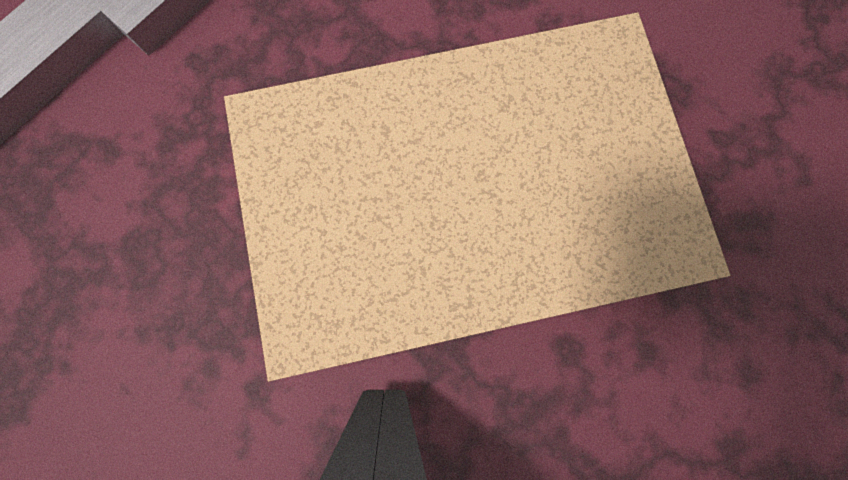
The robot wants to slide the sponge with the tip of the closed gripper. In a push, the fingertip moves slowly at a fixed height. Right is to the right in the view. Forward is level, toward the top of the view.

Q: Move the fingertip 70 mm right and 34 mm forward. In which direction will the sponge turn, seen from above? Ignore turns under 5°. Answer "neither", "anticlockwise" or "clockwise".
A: anticlockwise

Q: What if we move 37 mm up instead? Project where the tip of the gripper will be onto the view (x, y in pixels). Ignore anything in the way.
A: [367, 420]
